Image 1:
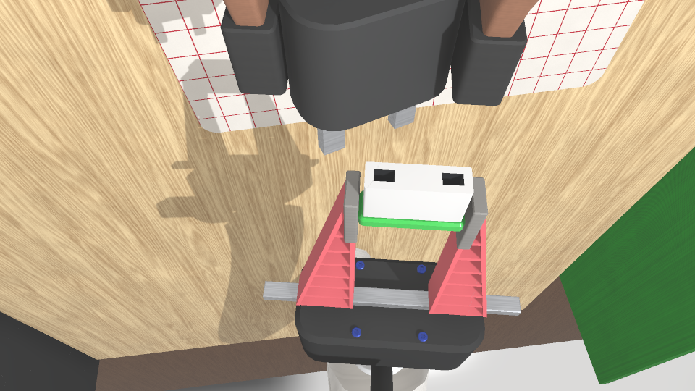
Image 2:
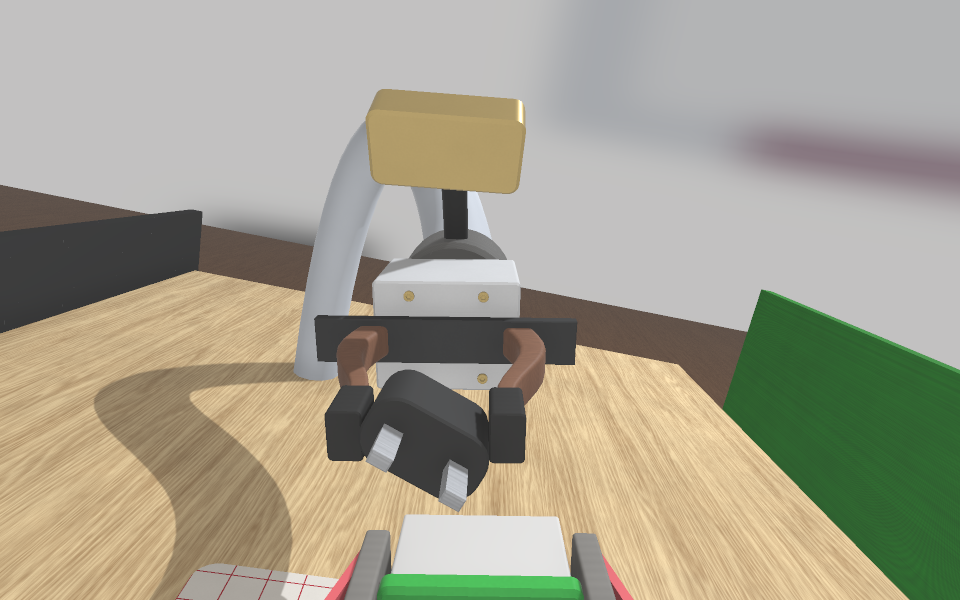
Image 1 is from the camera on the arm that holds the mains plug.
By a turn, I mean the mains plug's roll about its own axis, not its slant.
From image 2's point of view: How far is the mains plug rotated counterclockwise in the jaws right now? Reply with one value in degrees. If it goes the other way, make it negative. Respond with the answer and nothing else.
-30

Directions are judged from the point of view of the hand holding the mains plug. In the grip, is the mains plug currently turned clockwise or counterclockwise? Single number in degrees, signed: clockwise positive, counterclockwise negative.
-30
